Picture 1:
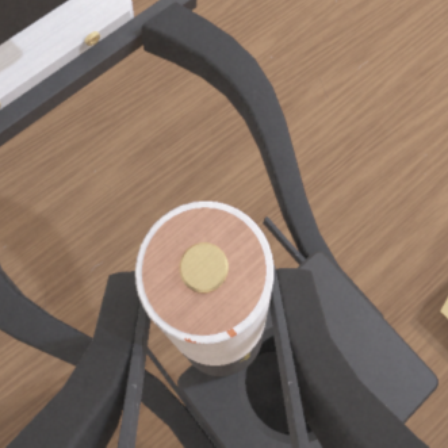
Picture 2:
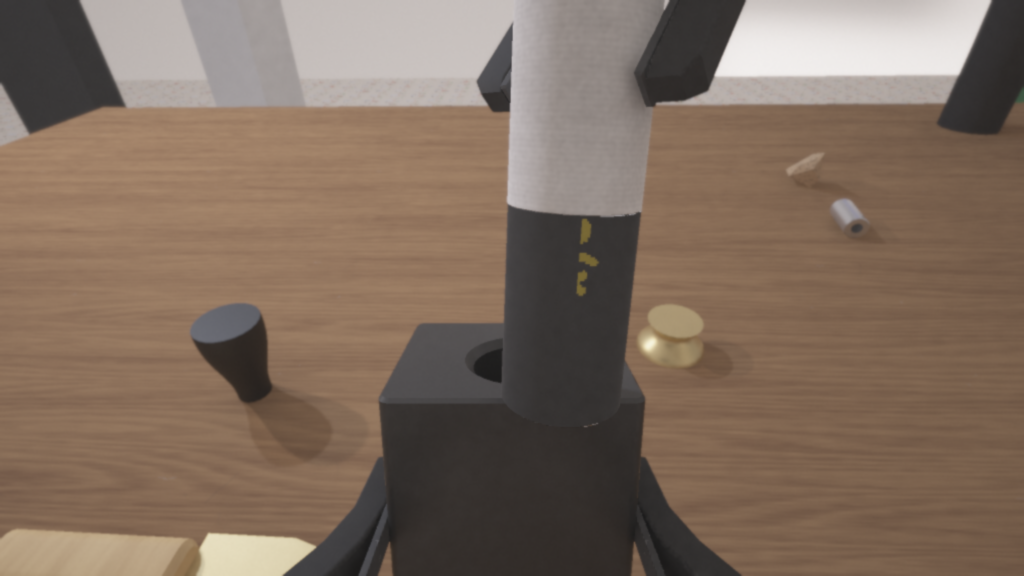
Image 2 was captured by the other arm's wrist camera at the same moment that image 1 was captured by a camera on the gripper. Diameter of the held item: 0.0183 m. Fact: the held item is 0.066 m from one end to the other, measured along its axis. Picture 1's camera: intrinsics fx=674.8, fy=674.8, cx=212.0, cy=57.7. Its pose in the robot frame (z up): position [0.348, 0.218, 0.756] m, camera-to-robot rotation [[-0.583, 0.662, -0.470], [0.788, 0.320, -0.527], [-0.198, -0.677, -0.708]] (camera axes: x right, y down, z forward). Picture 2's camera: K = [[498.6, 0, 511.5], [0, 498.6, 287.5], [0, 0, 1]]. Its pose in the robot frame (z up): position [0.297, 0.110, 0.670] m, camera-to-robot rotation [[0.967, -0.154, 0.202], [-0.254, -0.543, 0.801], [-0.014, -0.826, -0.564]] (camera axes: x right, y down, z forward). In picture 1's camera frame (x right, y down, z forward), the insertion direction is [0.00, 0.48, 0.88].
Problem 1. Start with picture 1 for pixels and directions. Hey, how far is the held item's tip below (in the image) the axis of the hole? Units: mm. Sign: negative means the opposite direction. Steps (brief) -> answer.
Tip at [220, 330], hole at [292, 381]
Gap along the axis ≈ 1.2 mm
Pushed straight in, it lands at [220, 330]
Its miss has a component of 51.1 px up in the image
Scale that way ≈ 5.08 px/mm
Offset = 51.1 / 5.08 = 10.1 mm
Final answer: -10.1
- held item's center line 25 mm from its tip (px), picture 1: [216, 313]
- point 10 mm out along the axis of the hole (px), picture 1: [297, 378]
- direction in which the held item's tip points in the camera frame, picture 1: [0.05, 0.48, 0.88]
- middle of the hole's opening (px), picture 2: [525, 358]
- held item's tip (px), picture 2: [560, 396]
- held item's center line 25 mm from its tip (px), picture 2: [571, 238]
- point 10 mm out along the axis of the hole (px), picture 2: [525, 308]
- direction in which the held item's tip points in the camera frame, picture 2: [-0.04, 0.96, 0.29]
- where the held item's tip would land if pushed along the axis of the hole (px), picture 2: [559, 403]
